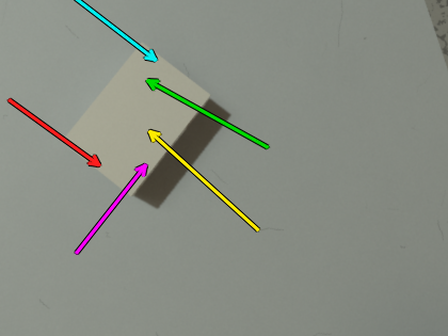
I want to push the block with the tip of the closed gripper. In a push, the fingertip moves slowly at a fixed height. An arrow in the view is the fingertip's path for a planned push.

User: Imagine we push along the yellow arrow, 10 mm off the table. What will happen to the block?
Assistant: It slides along with almost no turn.
